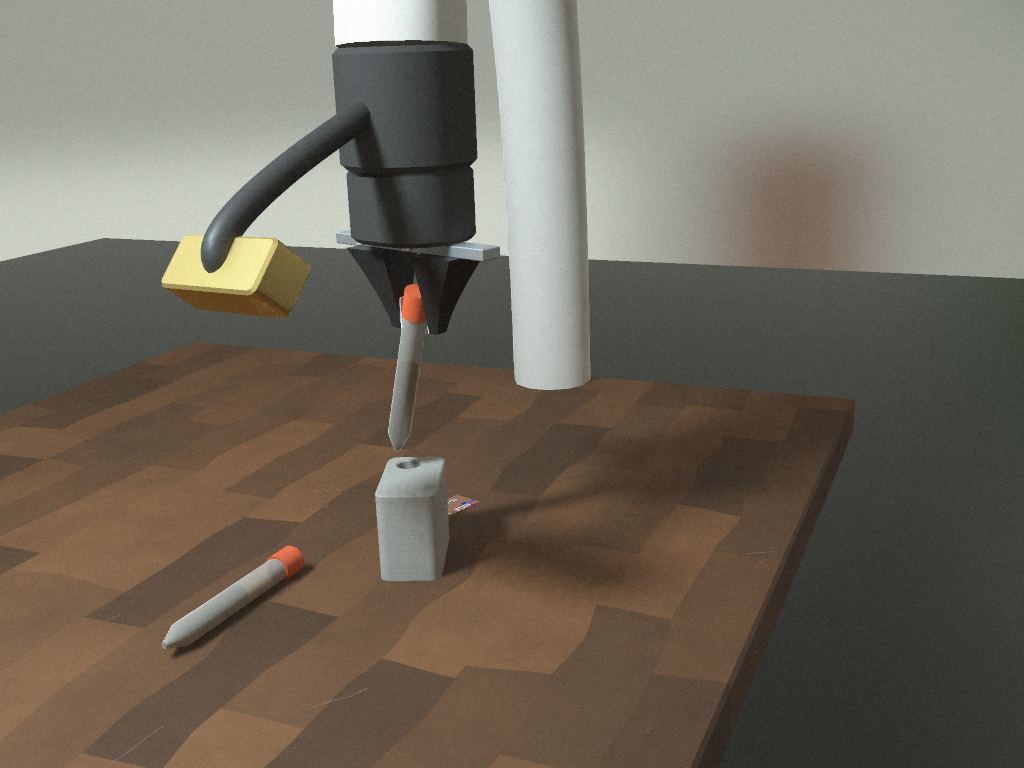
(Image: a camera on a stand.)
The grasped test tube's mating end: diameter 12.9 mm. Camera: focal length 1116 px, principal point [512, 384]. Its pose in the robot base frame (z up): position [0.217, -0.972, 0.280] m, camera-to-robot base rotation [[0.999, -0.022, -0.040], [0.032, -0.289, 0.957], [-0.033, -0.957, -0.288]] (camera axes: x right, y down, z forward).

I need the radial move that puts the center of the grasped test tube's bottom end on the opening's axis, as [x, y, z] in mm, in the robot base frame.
[6.1, 1.3, 0.0]
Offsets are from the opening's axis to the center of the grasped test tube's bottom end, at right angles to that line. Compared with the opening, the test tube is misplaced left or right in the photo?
Left
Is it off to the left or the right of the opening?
left
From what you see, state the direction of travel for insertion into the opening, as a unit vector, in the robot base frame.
[0.00, 0.00, -1.00]
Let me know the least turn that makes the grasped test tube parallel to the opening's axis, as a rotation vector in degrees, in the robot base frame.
[-15, -12, 0]
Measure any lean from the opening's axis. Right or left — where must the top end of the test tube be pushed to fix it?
It must be pushed to the left.
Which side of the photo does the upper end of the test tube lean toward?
The right.
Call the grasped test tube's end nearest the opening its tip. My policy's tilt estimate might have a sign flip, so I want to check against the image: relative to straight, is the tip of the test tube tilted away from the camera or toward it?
The tip is tilted away from the camera.
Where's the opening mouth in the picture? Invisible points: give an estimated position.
[408, 464]
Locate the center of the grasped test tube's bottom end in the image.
[396, 449]
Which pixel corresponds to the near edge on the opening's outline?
[408, 468]
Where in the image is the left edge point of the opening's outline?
[396, 465]
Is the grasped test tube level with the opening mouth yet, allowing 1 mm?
No
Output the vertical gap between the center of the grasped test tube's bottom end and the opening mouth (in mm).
9.5 mm
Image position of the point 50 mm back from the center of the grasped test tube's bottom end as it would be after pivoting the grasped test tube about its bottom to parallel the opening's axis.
[391, 366]
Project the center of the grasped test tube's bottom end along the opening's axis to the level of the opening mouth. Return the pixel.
[397, 465]
